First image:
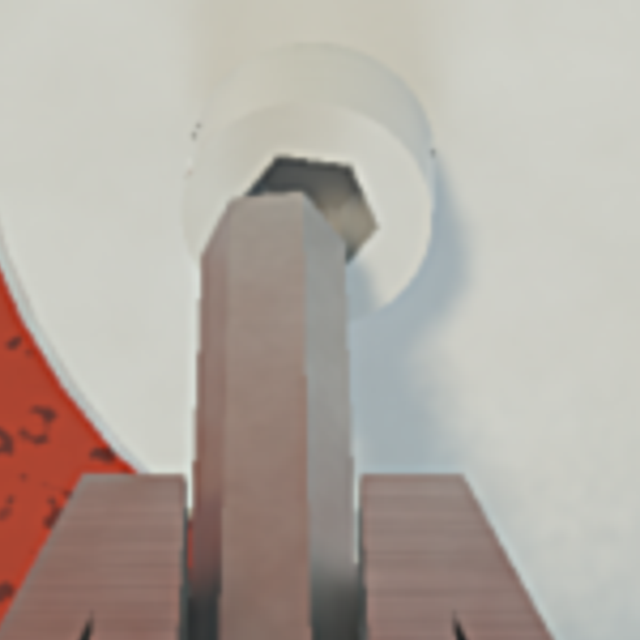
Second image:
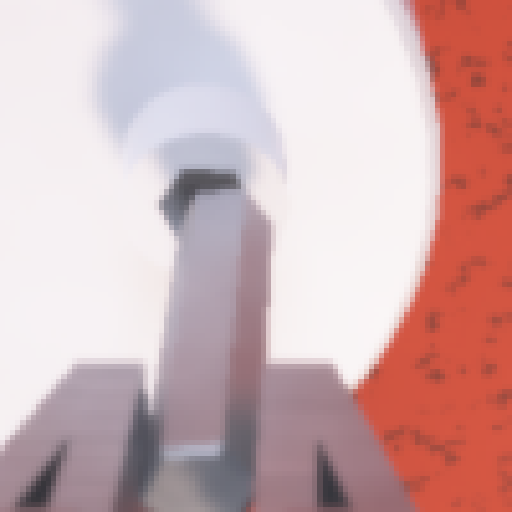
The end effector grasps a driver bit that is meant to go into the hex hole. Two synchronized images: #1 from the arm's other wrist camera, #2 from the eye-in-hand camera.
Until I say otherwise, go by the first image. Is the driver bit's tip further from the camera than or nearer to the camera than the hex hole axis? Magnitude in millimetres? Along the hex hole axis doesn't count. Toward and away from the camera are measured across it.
0 mm
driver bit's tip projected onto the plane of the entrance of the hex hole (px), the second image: (225, 205)
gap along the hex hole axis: 3 mm
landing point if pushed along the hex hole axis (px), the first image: (276, 218)
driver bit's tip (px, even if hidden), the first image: (272, 243)

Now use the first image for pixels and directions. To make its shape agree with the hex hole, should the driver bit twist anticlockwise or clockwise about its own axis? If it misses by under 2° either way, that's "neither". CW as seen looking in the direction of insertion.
clockwise
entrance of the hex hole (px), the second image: (205, 207)
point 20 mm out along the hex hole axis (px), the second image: (208, 362)
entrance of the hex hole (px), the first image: (306, 217)

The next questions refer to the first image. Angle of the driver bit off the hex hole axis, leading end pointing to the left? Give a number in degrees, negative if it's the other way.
4

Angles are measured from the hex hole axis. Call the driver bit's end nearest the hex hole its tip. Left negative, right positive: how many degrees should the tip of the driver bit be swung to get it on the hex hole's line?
4°
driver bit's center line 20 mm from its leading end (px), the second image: (212, 359)

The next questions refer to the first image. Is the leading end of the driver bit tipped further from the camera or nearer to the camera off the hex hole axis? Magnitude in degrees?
nearer, 6°

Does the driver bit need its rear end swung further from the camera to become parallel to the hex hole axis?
no
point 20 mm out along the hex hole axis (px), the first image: (283, 409)
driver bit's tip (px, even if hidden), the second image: (226, 226)
